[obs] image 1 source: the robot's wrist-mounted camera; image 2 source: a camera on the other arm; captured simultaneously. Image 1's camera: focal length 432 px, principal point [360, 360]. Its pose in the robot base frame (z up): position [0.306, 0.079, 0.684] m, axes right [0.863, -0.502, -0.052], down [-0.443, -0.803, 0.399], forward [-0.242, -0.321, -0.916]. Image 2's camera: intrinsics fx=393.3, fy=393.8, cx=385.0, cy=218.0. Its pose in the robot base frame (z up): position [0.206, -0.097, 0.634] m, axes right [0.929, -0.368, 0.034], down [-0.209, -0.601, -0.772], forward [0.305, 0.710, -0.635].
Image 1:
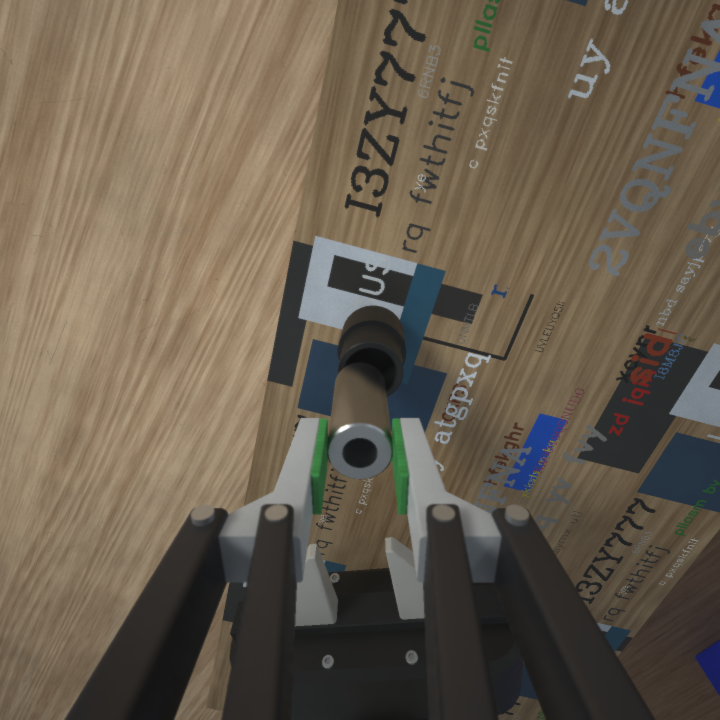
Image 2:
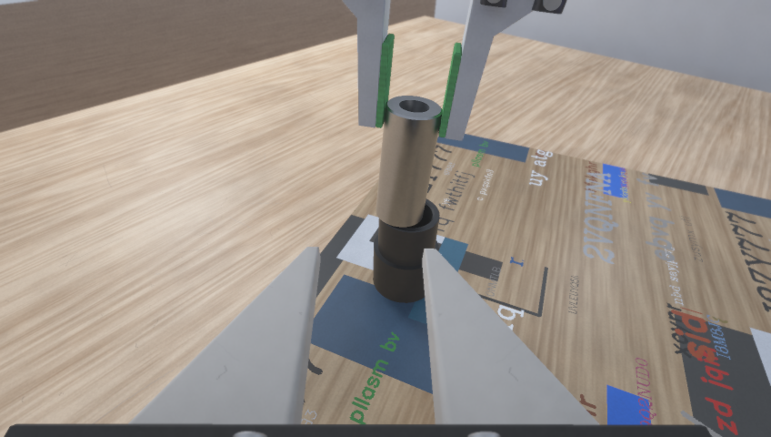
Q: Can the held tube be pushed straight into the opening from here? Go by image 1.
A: Not yet. Tilt the held tube's back end 3° left, pivoting on its leading end. Move the held tube 3.6 mm right and 4.7 mm to the near side. Then slide it straight in.
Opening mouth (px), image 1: [370, 372]
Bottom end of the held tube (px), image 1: [360, 385]
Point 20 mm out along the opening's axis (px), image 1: [368, 397]
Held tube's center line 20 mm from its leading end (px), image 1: [360, 410]
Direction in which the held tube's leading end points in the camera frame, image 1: [0.00, -0.38, 0.93]
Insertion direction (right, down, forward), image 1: [0.05, -0.40, 0.92]
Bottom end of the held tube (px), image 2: [399, 211]
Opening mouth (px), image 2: [409, 211]
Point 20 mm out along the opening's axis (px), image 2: [413, 171]
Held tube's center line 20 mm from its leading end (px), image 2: [405, 170]
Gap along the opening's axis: 2.8 mm
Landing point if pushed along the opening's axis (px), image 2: [399, 217]
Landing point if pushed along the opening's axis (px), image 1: [360, 382]
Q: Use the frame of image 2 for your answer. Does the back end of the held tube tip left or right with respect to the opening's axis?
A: Right
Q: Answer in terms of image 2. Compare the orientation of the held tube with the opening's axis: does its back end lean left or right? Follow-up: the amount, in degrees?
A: 3° right
